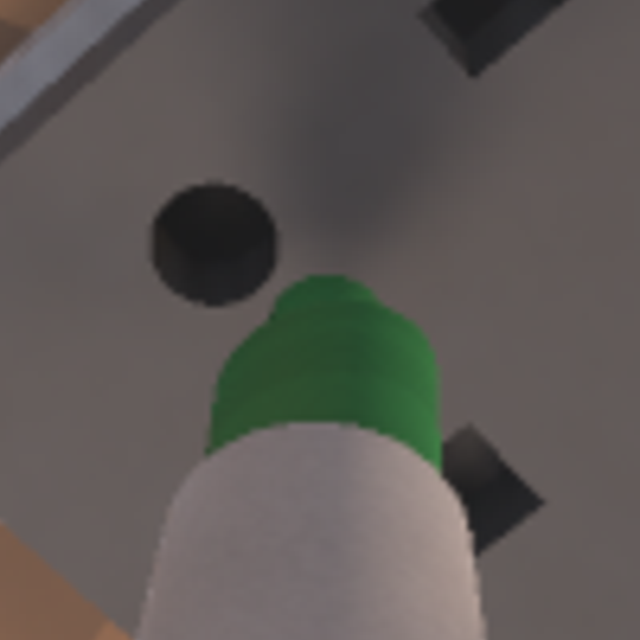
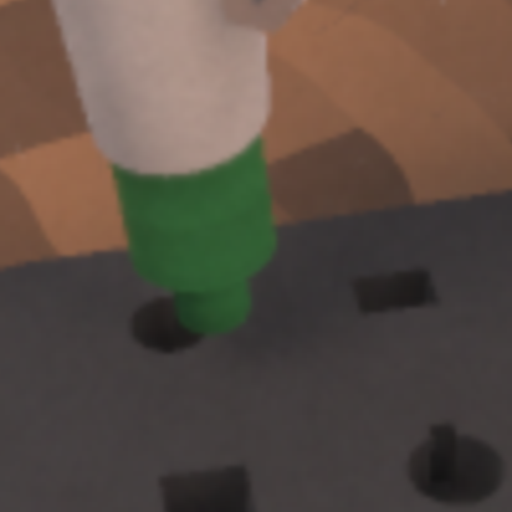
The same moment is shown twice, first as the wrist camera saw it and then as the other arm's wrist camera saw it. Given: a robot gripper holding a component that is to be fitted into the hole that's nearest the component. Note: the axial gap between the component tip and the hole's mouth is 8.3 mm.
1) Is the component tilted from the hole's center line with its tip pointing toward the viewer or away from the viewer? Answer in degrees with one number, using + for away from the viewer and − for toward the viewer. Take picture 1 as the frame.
-5
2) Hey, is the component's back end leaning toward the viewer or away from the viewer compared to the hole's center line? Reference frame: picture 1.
Away
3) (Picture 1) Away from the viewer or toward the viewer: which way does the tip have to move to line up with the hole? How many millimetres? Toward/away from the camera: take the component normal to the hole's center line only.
Toward, 2.5 mm
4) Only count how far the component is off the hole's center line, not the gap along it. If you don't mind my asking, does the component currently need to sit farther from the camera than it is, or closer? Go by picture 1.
closer
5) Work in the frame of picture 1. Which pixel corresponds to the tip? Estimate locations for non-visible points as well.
[328, 324]
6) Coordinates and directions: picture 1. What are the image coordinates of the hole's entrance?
[214, 245]
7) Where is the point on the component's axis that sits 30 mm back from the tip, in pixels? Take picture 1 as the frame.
[316, 575]
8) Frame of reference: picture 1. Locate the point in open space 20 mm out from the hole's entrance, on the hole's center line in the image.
[207, 361]
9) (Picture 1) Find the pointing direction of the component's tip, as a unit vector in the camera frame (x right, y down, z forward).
[0.00, -0.57, 0.82]
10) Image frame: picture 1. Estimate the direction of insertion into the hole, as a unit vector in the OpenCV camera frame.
[-0.05, -0.50, 0.86]
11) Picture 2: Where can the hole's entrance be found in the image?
[169, 323]
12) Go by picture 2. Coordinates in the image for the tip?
[213, 308]
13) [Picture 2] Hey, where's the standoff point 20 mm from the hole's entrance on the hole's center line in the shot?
[160, 190]
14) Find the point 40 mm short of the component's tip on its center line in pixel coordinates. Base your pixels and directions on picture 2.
[162, 16]
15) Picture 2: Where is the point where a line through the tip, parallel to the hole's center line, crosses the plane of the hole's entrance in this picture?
[216, 361]
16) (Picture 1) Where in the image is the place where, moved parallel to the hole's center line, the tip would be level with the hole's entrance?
[324, 279]
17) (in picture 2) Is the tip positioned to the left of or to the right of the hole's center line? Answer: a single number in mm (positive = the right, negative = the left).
+4.9
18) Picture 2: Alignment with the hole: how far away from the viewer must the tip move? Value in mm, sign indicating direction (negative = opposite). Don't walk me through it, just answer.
+6.6
